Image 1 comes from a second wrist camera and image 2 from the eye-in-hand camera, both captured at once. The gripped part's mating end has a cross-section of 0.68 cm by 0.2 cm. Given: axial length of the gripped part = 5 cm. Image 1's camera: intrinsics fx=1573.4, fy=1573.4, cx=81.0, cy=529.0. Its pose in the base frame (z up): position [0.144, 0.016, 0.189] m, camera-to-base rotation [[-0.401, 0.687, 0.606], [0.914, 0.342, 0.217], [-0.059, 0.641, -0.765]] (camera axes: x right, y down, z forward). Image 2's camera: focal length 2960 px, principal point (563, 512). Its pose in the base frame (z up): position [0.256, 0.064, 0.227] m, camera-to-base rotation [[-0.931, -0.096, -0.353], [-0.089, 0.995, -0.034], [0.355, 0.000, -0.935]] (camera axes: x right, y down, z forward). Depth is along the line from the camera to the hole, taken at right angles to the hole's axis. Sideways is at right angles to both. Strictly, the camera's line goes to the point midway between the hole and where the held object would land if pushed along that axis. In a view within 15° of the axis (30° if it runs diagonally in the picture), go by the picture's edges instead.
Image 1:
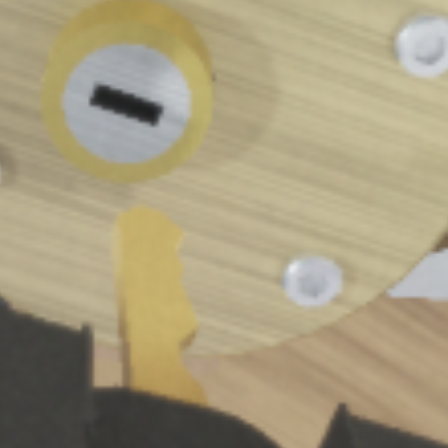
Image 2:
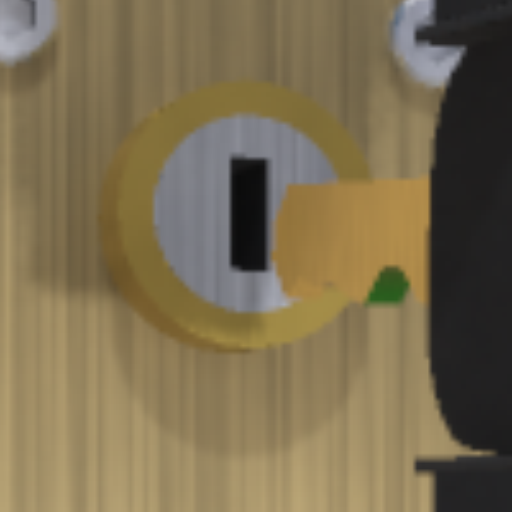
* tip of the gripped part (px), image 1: (147, 217)
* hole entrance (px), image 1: (126, 104)
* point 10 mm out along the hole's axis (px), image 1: (122, 149)
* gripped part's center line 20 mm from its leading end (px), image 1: (161, 338)
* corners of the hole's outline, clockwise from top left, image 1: (96, 81), (165, 105), (156, 127), (88, 104)
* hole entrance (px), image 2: (250, 214)
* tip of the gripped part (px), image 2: (289, 244)
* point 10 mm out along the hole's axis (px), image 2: (291, 198)
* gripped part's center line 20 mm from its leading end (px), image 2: (392, 245)
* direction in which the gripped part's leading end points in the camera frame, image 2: [-0.36, -0.09, 0.93]
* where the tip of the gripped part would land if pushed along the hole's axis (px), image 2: (217, 266)
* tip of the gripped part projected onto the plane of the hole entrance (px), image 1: (151, 134)
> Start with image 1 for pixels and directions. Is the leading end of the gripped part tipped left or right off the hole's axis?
left
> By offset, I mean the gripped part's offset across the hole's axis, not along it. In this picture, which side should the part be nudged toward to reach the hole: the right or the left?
It should be nudged toward the left.
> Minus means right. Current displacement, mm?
-2.8 mm
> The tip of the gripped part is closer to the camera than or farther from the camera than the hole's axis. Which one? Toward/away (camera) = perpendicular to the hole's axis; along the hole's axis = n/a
farther
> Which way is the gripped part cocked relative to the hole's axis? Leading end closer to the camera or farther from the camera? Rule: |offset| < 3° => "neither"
neither
